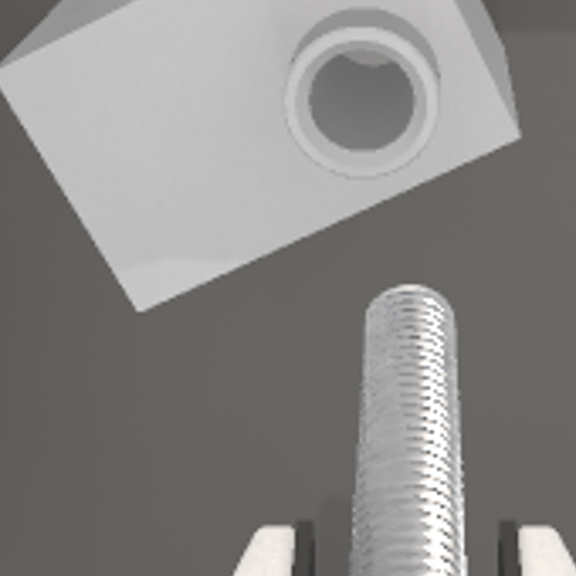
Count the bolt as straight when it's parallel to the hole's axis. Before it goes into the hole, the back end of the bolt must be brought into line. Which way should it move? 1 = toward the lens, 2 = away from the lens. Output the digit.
1
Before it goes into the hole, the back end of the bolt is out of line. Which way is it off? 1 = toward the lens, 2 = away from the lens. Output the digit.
2
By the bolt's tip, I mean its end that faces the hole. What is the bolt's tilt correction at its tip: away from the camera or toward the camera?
The tip needs 7° away from the camera.
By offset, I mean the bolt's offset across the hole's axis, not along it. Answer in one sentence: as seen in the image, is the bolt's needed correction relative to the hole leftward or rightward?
Its needed correction is leftward.
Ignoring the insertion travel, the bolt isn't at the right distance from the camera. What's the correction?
Bring it closer to the camera.
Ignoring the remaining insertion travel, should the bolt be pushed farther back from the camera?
No.
